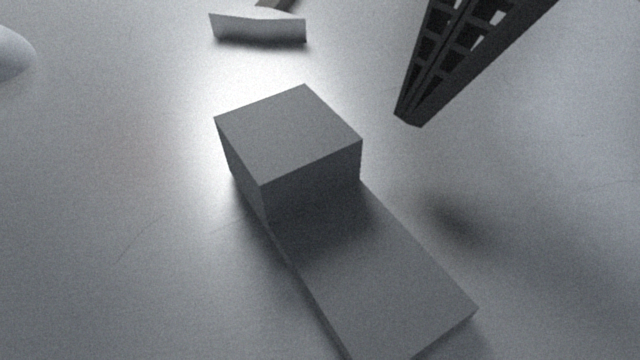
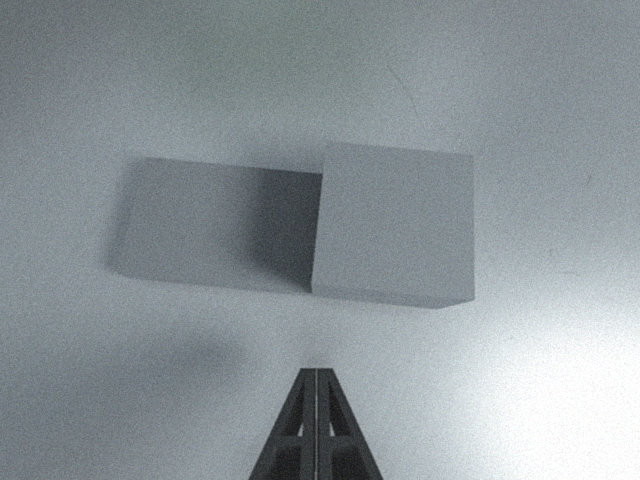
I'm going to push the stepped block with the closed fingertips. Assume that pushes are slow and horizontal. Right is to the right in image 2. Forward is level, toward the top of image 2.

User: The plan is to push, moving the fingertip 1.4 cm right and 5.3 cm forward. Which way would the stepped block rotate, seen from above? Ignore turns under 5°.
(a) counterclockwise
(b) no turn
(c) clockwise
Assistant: a

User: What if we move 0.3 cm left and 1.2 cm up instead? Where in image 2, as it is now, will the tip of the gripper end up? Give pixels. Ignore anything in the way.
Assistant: (305, 390)

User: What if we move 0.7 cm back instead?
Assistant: (316, 408)

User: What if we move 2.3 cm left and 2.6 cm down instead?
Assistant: (258, 377)
